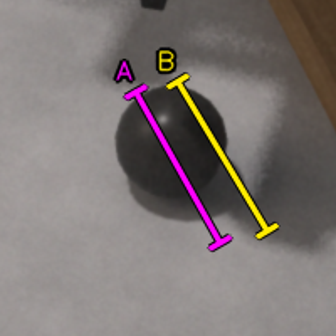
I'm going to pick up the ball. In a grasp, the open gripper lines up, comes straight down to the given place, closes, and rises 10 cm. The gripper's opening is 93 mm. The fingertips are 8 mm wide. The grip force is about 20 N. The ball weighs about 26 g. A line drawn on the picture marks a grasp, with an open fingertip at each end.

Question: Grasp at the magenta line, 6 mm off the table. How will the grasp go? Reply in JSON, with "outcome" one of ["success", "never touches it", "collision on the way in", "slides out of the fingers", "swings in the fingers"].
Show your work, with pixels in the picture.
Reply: Open fingertips: (135, 92) and (220, 242)
Way in: clear.
The fingers overlap it by 38 mm from their tips.
Width at the pads: 43 mm
Once gripped, the pads press on it head-on.
Weight: about 26 g
Center of mass: (170, 141), 4 mm horizontally from the middle of where it's gripped
The pads can hold that.
Answer: {"outcome": "success"}
